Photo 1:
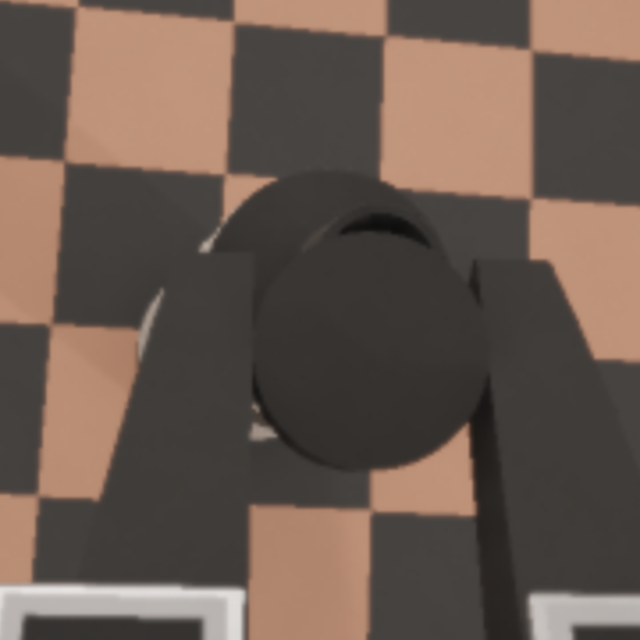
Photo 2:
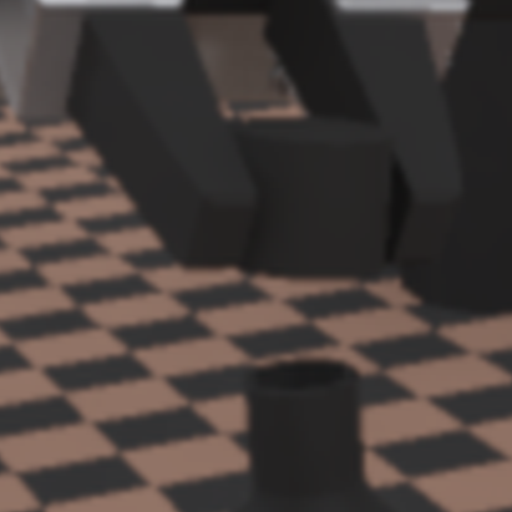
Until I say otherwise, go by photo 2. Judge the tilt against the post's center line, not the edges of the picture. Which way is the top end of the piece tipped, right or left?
It's tipped right.
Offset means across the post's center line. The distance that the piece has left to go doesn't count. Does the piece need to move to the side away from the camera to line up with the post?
No
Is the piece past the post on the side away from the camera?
Yes
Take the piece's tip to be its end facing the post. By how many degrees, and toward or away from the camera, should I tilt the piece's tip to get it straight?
3 degrees, away from the camera.
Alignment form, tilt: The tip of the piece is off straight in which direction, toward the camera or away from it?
The tip is off straight by 3° toward the camera.
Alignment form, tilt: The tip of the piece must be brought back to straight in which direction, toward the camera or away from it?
The tip must be brought back 3° away from the camera.
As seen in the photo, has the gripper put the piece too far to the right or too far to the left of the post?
It has put it too far to the right.
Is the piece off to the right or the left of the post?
It's off to the right.
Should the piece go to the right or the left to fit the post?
It should go to the left.
